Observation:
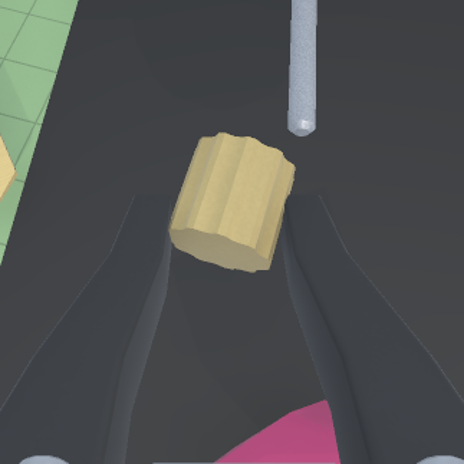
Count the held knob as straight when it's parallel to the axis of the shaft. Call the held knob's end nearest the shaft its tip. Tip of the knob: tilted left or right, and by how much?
Right by 12.4°

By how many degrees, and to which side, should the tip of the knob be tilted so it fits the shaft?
12.4° to the left

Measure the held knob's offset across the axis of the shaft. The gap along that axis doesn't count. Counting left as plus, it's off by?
11.6 mm

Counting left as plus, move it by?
-11.6 mm
